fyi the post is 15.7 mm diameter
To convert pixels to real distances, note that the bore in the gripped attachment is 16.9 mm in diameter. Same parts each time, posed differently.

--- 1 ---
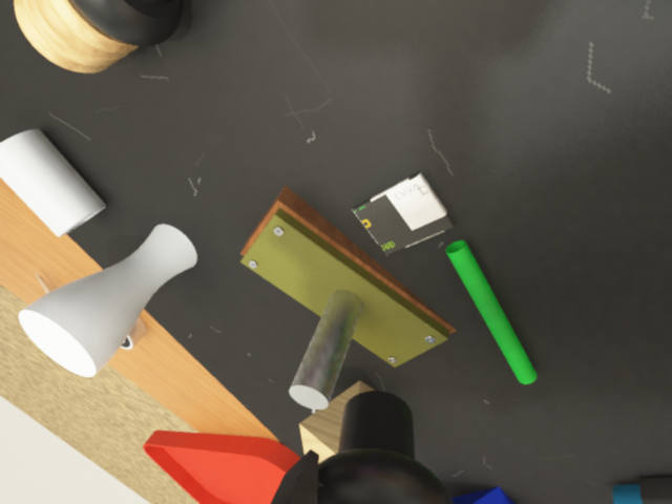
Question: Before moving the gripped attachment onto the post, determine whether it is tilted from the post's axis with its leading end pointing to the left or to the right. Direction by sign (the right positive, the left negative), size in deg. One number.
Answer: -8
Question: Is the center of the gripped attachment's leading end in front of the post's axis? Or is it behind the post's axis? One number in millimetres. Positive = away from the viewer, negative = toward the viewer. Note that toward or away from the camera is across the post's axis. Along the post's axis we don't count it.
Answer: -25.2

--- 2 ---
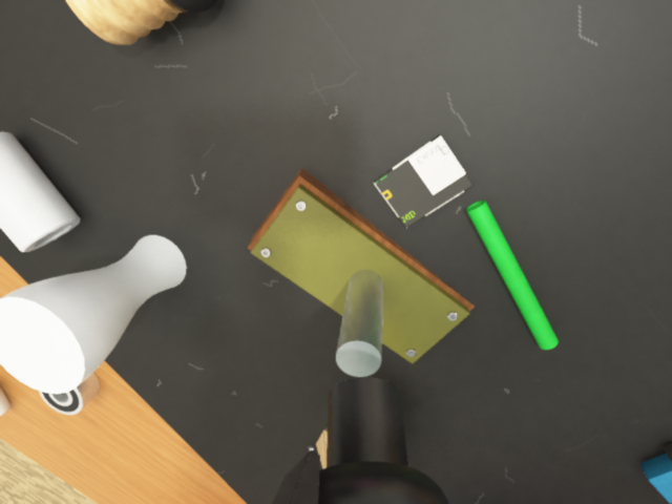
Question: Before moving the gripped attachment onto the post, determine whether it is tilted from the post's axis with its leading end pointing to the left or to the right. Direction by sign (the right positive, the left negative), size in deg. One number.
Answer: -7
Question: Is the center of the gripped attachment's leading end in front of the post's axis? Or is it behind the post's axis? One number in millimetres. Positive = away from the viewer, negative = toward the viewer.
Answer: -3.5

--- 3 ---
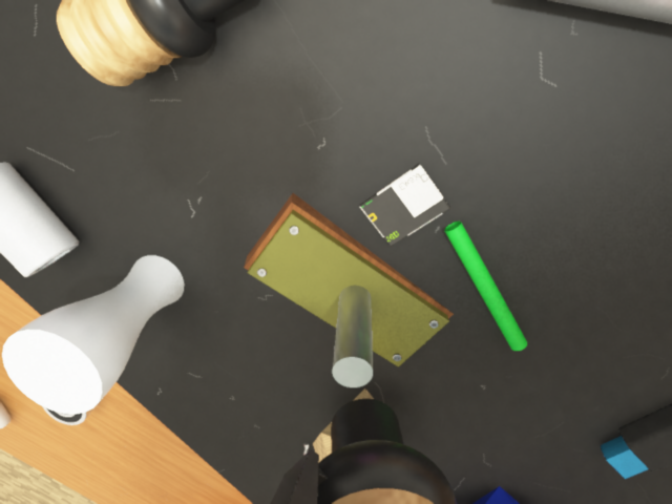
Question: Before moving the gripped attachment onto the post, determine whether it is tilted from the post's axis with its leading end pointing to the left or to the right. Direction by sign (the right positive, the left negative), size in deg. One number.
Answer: -5
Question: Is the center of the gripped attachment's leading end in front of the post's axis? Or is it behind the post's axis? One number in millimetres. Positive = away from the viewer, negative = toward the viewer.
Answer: -5.9

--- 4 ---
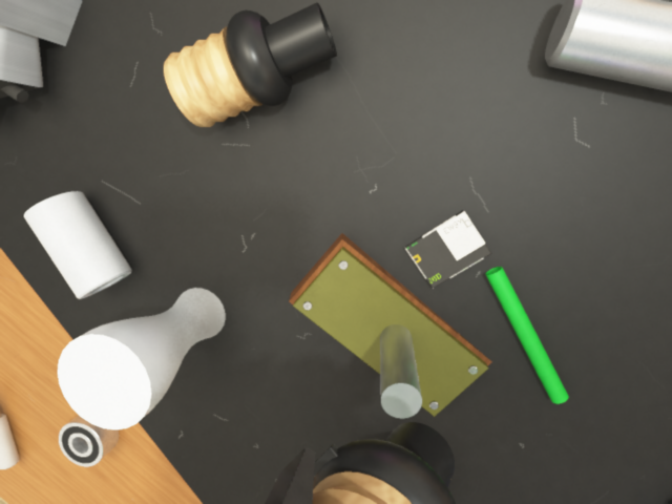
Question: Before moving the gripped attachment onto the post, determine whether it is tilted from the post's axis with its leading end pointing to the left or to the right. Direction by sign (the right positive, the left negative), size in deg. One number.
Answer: 21
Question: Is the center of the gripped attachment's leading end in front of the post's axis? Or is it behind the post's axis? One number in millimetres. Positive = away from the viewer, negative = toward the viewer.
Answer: -2.3

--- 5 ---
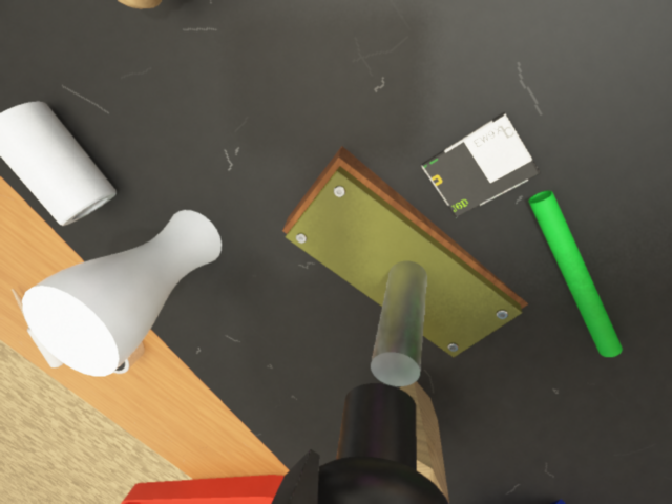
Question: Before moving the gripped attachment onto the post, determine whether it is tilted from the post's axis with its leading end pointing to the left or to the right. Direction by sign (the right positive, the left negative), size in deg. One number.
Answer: -4
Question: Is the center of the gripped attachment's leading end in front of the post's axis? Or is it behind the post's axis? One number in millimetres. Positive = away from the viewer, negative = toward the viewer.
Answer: 3.7

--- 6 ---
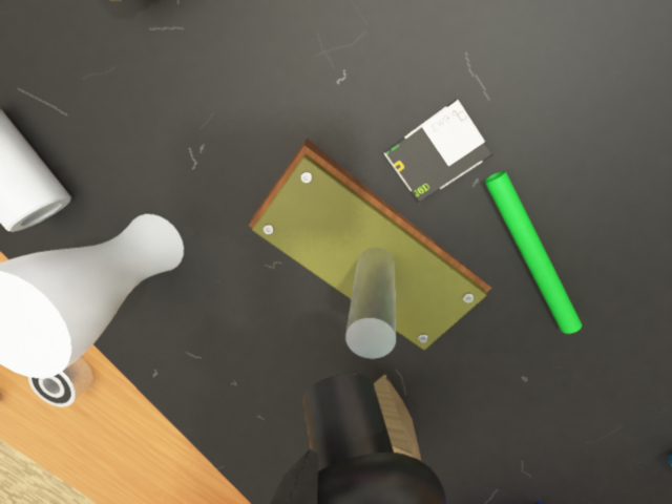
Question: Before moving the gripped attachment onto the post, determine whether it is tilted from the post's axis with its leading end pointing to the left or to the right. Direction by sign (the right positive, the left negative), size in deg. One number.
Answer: -19
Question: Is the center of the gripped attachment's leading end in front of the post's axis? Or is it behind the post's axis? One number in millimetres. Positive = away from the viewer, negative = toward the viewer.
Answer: 10.6

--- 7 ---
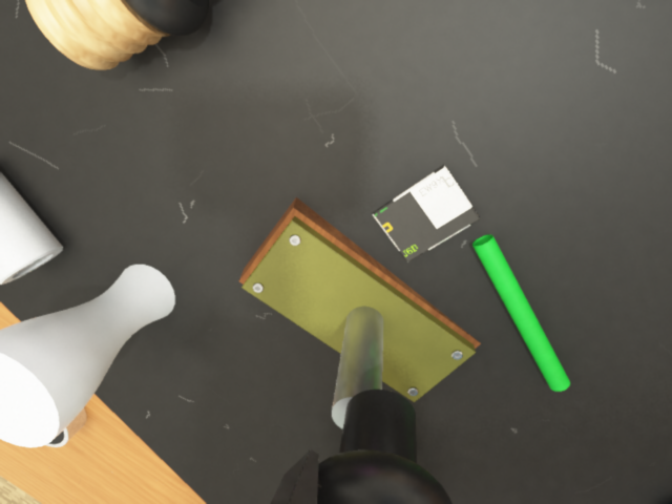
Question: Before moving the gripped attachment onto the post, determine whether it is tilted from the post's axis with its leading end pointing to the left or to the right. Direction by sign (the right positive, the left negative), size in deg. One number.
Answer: 2
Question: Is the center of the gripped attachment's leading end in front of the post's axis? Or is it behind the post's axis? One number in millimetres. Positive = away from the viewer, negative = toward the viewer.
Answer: -2.5

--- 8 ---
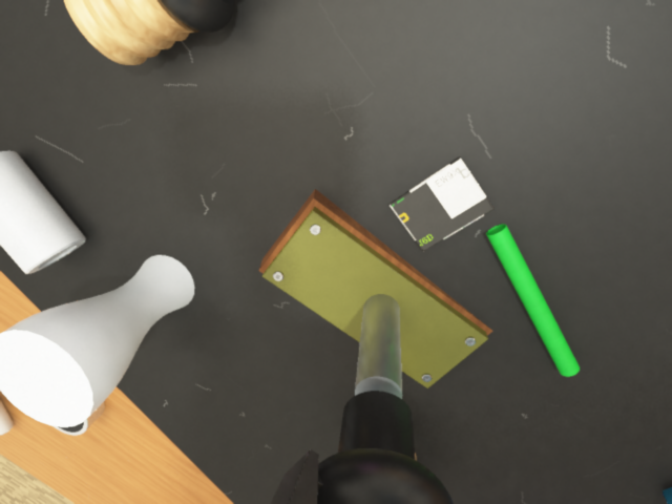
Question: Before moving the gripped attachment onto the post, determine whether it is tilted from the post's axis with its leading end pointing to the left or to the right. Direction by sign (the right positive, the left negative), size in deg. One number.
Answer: 0
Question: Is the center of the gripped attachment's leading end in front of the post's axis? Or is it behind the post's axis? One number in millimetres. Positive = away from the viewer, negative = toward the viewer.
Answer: 0.0
